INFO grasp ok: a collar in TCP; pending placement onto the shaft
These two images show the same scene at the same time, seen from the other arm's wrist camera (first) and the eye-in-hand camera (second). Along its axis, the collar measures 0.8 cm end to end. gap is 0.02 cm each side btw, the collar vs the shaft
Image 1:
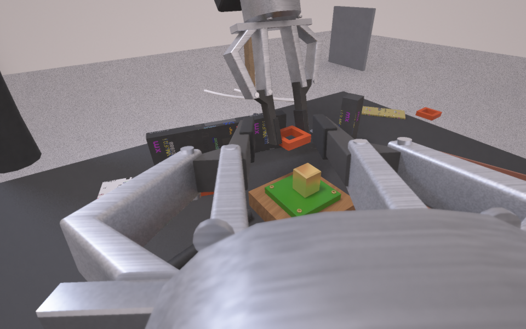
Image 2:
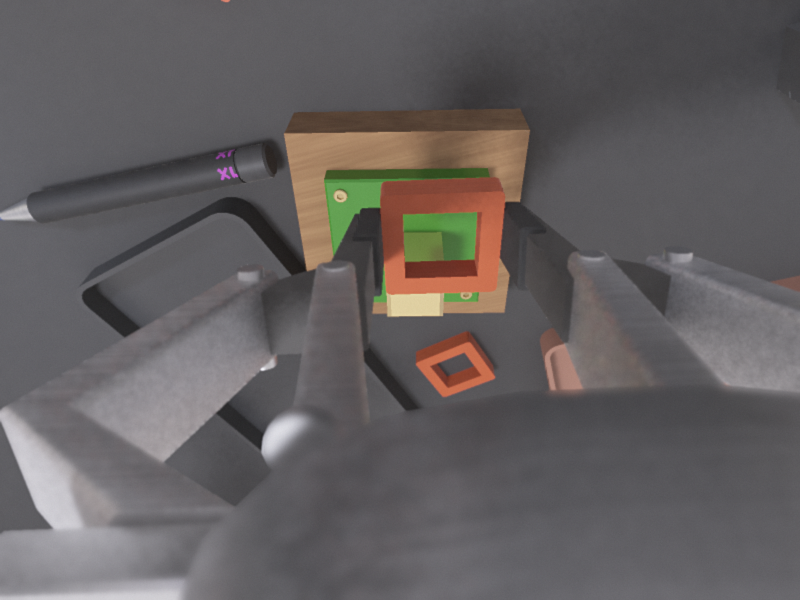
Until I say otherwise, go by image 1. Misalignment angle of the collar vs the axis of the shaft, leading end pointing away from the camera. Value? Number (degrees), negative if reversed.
-1

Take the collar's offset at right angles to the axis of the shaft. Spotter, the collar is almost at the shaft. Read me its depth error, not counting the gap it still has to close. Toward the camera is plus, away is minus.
-31 mm

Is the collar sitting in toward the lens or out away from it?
out

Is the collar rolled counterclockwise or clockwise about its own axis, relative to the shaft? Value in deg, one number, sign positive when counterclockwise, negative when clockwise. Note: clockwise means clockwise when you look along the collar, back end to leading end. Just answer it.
1

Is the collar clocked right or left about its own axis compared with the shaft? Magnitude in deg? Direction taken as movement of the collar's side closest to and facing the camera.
1 degree right
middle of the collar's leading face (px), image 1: (290, 141)
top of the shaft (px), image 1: (307, 169)
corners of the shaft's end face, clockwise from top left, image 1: (295, 168), (307, 162), (319, 170), (306, 176)
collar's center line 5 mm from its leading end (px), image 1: (290, 136)
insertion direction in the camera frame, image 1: [0.03, 0.83, 0.56]
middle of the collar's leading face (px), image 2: (439, 230)
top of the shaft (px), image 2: (415, 297)
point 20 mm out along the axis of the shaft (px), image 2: (415, 337)
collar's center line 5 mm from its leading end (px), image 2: (441, 240)
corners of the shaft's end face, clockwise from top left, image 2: (389, 277), (440, 277), (439, 315), (391, 315)
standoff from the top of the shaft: 14 mm
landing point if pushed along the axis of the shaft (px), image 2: (437, 205)
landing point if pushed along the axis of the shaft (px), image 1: (290, 152)

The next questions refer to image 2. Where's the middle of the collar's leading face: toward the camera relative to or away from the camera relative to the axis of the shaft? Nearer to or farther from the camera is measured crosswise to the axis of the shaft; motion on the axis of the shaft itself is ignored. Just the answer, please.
toward

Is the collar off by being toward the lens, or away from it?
Toward the lens, 35 mm.
